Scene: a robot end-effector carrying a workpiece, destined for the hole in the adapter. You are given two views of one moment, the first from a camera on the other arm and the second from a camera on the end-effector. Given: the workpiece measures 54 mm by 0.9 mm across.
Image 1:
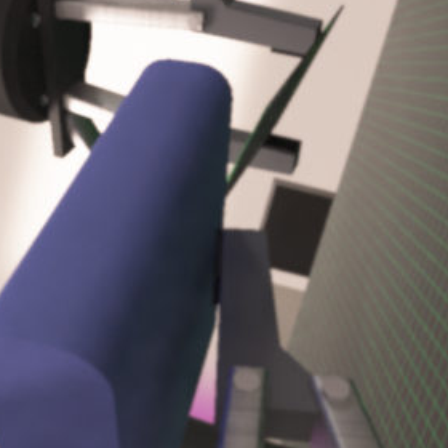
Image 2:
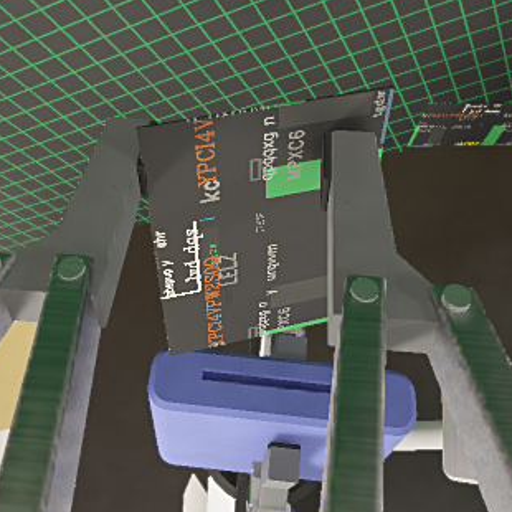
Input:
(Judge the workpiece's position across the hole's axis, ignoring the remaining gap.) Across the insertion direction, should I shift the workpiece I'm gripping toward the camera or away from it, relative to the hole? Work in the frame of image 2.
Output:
I should shift it toward the camera.
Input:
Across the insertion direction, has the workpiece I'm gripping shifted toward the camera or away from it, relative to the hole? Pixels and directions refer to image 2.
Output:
It has shifted away from the camera.
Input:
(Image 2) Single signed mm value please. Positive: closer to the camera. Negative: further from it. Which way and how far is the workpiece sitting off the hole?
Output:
-1.4
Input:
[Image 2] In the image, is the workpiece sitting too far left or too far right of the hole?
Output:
Left
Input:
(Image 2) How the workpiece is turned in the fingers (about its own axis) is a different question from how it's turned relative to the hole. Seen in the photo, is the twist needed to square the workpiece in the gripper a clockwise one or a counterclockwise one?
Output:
It's a clockwise twist.
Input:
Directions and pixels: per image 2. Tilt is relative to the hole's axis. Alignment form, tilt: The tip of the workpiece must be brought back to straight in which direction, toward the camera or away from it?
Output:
The tip must be brought back 8° away from the camera.
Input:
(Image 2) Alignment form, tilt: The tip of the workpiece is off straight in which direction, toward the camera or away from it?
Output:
The tip is off straight by 8° toward the camera.
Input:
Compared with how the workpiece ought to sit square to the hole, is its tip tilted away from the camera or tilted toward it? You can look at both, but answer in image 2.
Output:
Toward it
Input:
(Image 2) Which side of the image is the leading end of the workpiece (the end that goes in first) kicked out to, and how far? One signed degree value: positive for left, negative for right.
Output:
-6°
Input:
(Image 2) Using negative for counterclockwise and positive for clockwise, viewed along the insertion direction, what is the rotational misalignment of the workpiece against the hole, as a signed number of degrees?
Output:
-19°
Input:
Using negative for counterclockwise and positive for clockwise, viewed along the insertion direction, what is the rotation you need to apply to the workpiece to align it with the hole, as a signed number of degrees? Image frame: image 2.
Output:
+19°
